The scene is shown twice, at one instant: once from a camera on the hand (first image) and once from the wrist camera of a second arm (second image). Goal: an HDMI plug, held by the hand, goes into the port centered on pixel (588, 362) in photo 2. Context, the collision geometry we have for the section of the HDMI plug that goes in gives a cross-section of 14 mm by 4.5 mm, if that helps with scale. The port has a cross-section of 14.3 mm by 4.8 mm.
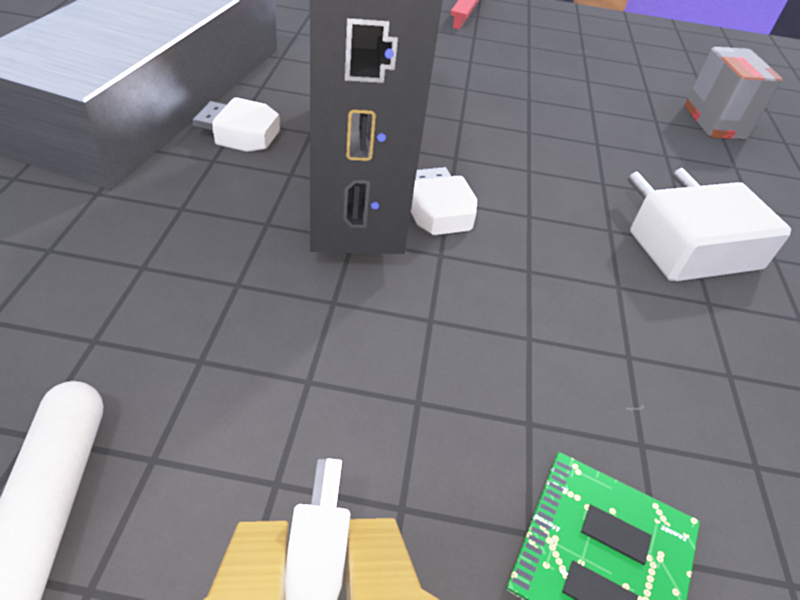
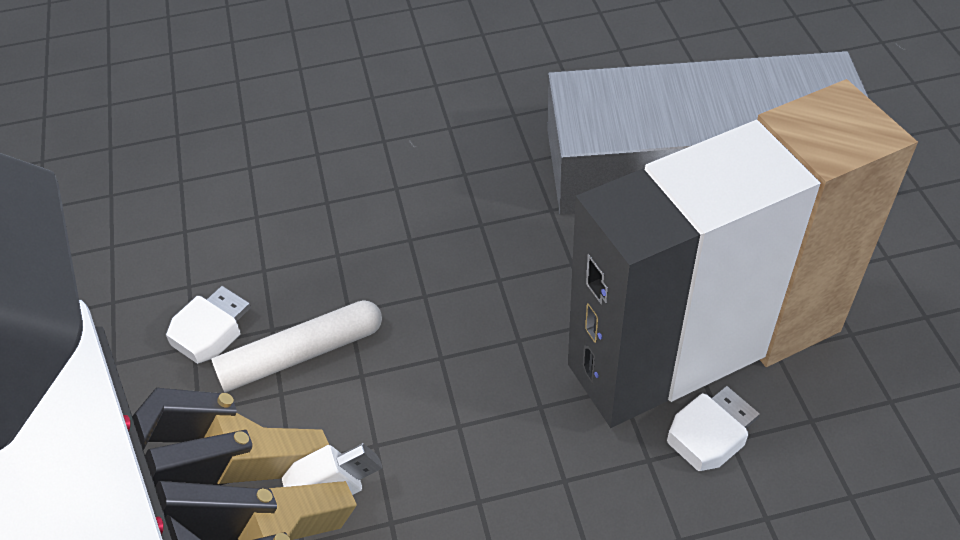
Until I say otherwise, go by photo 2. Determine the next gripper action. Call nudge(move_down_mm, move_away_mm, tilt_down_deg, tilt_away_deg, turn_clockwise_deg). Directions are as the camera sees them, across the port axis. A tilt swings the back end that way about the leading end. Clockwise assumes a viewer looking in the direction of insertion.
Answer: nudge(1.9, -10.4, -3, -20, 0)
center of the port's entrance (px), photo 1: (356, 204)
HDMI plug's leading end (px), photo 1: (329, 464)
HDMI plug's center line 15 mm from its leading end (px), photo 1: (318, 545)
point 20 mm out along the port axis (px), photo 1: (358, 254)
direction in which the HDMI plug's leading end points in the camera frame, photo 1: [0.09, -0.90, 0.43]
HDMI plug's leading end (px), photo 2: (371, 454)
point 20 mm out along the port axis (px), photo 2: (533, 387)
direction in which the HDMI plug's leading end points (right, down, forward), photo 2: [0.88, -0.46, -0.08]
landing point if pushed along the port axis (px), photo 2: (577, 361)
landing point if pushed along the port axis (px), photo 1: (330, 226)
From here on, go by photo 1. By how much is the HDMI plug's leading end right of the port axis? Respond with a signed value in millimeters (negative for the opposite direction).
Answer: -7.1
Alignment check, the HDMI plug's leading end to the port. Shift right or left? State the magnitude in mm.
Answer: right, 7.1 mm
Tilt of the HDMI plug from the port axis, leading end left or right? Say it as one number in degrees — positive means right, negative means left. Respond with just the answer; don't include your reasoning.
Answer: 8
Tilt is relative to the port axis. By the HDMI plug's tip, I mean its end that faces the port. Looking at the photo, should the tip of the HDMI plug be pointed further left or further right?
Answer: It should be pointed further left.
